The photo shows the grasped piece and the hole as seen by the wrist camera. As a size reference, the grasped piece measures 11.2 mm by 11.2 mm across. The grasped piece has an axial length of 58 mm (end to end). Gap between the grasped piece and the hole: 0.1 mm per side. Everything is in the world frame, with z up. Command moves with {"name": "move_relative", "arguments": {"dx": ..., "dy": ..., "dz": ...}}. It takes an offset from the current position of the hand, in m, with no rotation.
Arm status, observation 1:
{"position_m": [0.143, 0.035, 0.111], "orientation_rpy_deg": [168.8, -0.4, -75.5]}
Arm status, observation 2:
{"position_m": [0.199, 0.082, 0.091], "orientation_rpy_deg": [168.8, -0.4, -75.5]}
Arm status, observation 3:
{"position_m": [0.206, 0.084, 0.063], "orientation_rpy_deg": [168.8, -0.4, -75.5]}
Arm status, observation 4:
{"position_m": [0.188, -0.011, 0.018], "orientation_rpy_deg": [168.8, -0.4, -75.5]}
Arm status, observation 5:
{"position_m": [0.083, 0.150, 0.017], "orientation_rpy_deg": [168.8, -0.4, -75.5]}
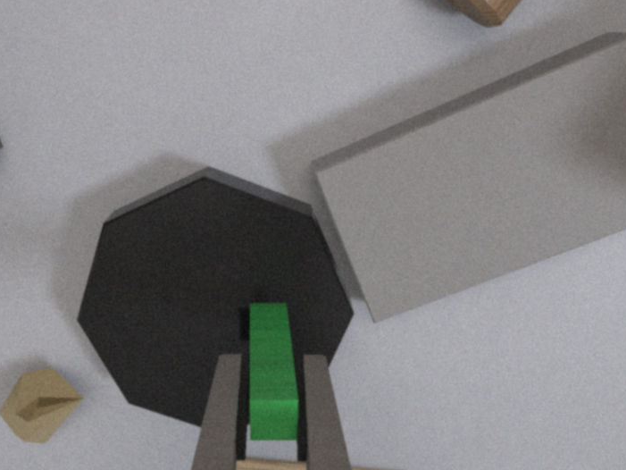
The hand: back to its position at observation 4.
{"name": "move_relative", "arguments": {"dx": 0.105, "dy": -0.161, "dz": 0.001}}
